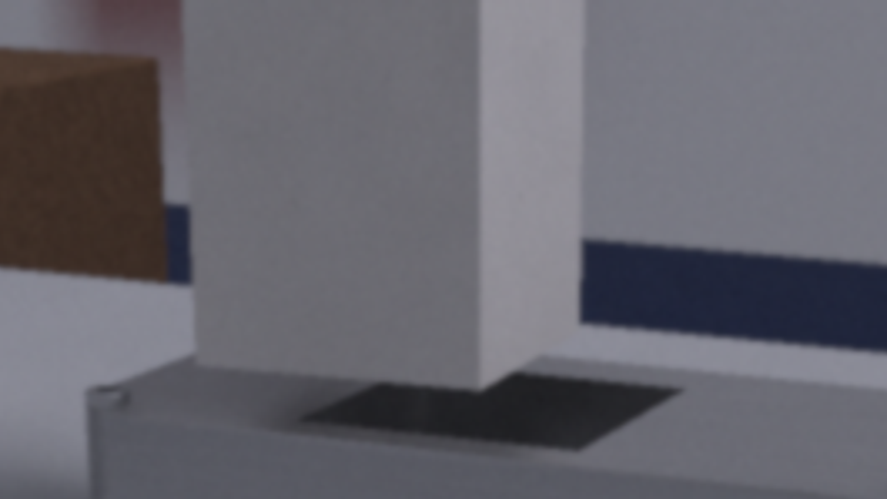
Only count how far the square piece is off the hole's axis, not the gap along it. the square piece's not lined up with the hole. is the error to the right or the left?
to the left
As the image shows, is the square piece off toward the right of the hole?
No
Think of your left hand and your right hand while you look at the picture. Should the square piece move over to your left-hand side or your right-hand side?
It should move over to the right-hand side.
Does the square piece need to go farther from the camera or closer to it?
Closer to the camera, by 4 mm.
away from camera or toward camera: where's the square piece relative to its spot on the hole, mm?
away from camera, 4 mm
